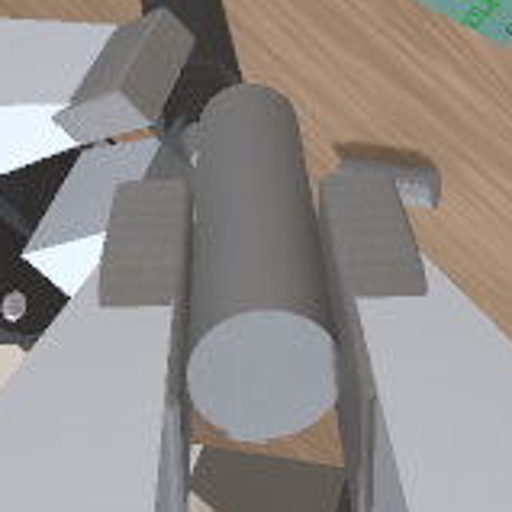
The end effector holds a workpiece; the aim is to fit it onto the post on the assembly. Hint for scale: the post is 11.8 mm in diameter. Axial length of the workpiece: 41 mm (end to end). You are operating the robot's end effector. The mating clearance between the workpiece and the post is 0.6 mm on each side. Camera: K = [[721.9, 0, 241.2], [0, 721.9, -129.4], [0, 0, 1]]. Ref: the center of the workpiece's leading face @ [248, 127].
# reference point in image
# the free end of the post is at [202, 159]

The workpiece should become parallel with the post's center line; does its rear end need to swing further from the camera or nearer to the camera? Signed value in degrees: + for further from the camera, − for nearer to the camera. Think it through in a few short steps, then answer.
If it were straight, the workpiece would be seen about 35° from end-on
It's seen about 33° from end-on
Its rear end leans 35 - 33 = 2° nearer to the camera, so its leading end points further from the camera
Final answer: 2

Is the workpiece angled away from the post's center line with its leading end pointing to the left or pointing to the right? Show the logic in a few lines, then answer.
Leading end at [248, 127]
30 mm back along its center line: [259, 282]
If it were straight, that would be at [287, 285]
The difference has a component of 27.7 px to the left
At about 8.99 px/mm, that's 27.7 / 8.99 = 3.1 mm
Its rear end leans asin(3.1 / 30) = 6° that way, so its leading end points to the right
Final answer: right

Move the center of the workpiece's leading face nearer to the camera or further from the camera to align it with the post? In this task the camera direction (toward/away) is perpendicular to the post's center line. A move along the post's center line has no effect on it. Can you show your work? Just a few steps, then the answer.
Leading end at [248, 127], post at [202, 159]
Gap along the axis ≈ 2.6 mm
Pushed straight on, it lands at [246, 117]
Its miss has a component of 31.7 px nearer to the camera
Scale that way ≈ 5.56 px/mm
Offset = 31.7 / 5.56 = 5.7 mm
Final answer: further

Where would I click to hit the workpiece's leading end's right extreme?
[297, 119]

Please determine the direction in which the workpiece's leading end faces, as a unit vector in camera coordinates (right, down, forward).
[-0.03, -0.23, 0.97]
